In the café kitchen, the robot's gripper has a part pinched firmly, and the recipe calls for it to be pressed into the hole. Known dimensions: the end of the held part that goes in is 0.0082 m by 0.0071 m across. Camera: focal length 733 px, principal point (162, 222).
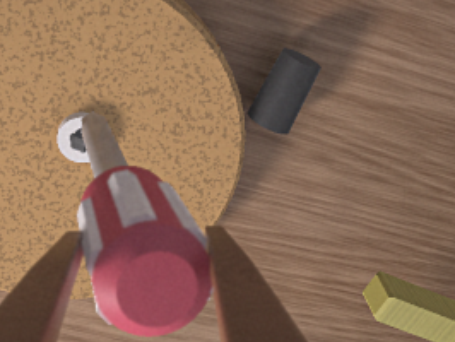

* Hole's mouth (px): (82, 140)
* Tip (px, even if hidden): (93, 124)
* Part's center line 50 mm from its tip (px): (109, 166)
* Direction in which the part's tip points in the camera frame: [-0.16, -0.32, 0.93]
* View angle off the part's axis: 12°
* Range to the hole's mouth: 24.3 cm
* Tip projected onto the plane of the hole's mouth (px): (92, 101)
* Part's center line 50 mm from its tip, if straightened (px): (94, 209)
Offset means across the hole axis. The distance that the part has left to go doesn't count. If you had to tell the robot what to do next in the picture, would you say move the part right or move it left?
I'd say move it left.
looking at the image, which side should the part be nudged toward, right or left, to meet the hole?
left
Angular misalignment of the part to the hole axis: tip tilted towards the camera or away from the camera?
Away
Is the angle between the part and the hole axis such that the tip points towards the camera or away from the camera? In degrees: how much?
Away, 13°
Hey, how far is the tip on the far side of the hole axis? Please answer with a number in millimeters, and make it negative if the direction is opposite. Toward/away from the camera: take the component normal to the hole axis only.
-13.7
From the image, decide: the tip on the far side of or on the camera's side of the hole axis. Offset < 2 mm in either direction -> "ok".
Camera's side
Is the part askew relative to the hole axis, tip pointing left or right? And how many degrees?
Left, 4°
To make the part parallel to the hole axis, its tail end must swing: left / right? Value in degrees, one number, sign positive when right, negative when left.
-4
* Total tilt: 13°
